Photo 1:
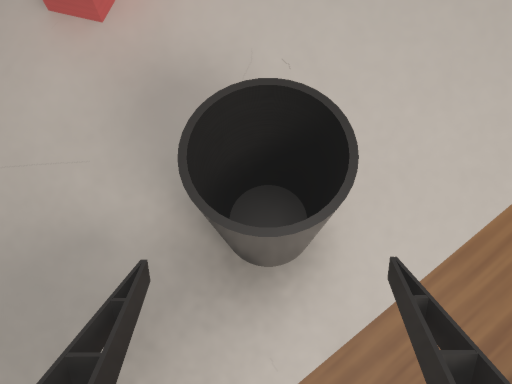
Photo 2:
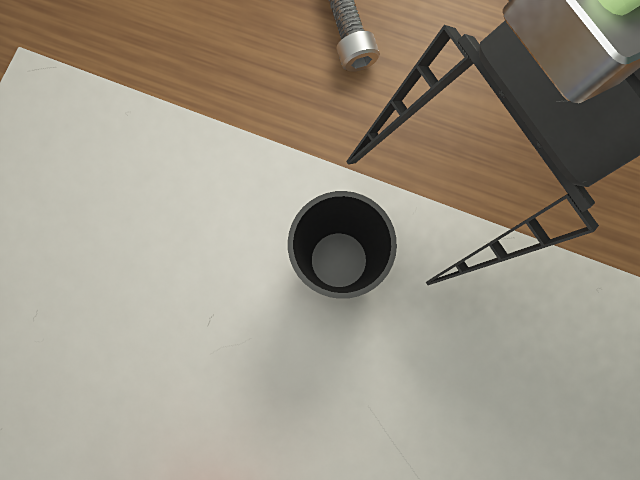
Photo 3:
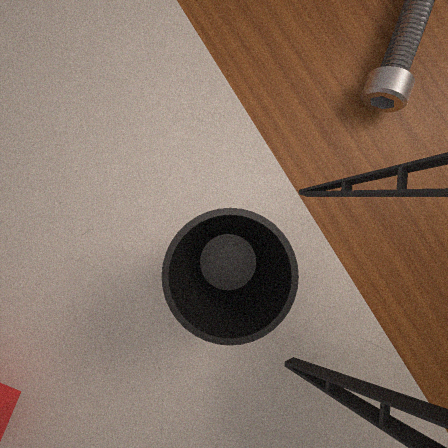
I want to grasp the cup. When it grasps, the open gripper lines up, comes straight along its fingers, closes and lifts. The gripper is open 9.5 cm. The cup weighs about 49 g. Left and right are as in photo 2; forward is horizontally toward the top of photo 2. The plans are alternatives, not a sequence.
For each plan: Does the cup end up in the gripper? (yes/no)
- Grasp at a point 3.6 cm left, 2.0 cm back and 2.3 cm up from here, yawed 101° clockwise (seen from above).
yes
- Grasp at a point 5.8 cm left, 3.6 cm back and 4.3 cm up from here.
no
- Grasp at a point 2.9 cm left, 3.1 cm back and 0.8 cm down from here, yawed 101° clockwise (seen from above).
yes
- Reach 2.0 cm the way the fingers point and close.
no
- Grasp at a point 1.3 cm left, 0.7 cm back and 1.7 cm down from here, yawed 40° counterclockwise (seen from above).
no
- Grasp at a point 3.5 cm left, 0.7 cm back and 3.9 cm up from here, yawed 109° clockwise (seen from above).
no
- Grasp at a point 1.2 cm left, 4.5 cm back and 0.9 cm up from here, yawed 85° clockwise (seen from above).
no
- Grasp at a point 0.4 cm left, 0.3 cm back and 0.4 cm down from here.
no
